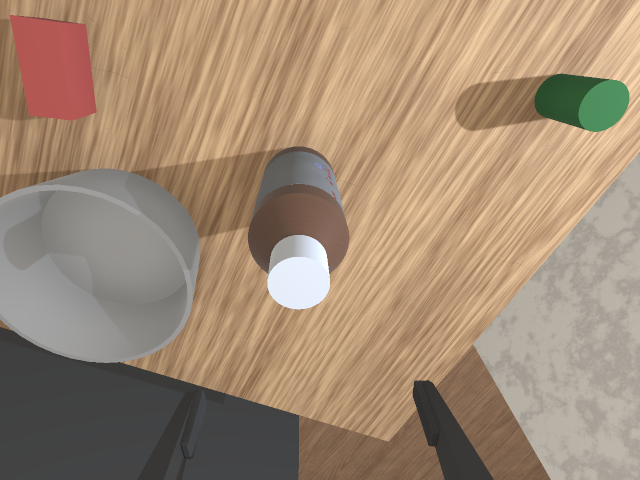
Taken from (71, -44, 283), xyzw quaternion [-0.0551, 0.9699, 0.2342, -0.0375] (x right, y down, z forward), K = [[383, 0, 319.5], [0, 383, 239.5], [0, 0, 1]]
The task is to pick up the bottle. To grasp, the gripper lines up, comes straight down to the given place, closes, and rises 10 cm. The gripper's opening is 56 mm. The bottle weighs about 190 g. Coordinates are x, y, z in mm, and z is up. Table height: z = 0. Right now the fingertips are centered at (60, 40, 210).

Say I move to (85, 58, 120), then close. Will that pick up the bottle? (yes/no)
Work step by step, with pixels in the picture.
Open fingertips: (194, 269) and (308, 265)
Their height above the table: 120 mm
Way in: a finger hits the bottle at (313, 292).
Answer: no
